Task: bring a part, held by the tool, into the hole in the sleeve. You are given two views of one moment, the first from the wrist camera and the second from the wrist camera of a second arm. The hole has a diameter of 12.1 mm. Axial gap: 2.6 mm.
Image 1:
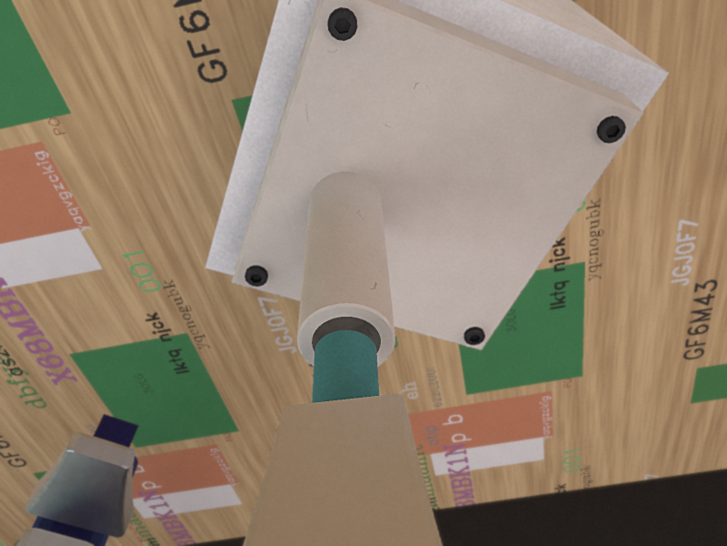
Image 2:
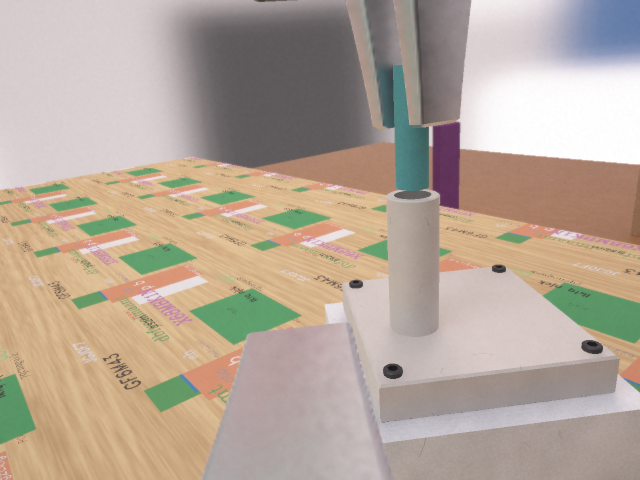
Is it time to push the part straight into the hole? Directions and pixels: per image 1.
Yes. It's lined up and straight, so slide it straight in.
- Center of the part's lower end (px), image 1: [345, 353]
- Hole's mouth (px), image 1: [346, 342]
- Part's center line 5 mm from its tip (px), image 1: [345, 374]
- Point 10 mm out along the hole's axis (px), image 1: [346, 385]
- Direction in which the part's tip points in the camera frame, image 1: [-0.03, -0.60, 0.80]
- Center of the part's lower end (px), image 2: [412, 186]
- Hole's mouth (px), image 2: [412, 194]
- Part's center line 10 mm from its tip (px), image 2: [411, 156]
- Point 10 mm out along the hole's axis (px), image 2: [412, 164]
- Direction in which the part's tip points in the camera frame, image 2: [0.07, 0.94, 0.32]
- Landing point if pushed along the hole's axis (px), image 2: [412, 194]
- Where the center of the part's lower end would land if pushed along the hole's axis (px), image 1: [345, 342]
